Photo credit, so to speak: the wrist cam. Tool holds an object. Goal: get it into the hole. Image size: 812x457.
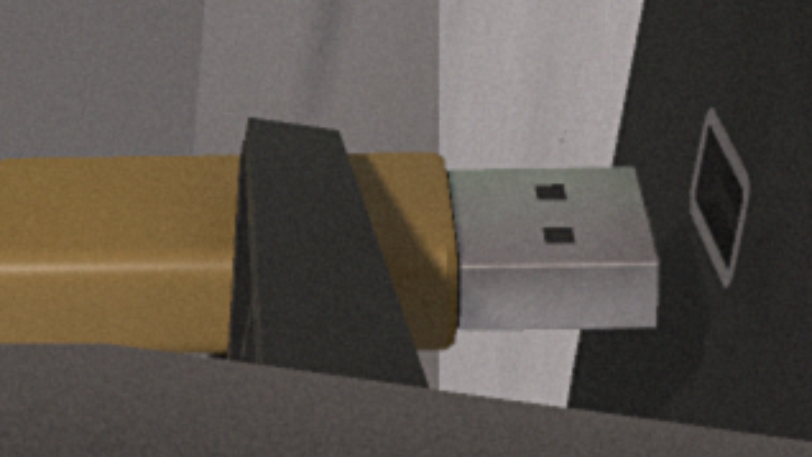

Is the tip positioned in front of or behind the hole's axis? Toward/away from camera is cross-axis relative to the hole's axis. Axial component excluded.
in front
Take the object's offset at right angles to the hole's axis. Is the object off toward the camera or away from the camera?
toward the camera
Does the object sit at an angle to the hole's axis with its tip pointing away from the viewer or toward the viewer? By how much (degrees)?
5° toward
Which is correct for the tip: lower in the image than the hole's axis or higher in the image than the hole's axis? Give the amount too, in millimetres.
3.6 mm lower
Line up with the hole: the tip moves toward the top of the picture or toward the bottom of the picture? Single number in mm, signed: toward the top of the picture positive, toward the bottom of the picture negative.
3.6
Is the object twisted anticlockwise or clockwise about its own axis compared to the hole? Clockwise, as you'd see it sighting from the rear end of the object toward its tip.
clockwise
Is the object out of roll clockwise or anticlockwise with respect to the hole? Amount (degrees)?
8° clockwise
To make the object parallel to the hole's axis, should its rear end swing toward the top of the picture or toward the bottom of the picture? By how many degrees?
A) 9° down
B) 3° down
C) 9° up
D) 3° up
C
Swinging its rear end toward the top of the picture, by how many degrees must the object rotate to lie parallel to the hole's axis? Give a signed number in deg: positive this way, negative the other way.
9
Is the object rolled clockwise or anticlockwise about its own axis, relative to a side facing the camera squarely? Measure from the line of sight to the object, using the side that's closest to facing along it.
clockwise
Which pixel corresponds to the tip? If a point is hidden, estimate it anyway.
(648, 245)
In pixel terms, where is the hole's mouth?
(718, 194)
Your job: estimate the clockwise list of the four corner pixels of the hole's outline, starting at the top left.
(709, 121), (745, 192), (729, 273), (694, 197)
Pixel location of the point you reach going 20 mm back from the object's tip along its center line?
(317, 250)
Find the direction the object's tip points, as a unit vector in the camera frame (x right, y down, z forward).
[1.00, -0.02, -0.01]
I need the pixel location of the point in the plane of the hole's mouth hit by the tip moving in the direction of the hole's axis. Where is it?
(727, 256)
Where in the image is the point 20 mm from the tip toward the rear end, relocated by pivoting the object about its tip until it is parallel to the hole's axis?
(321, 198)
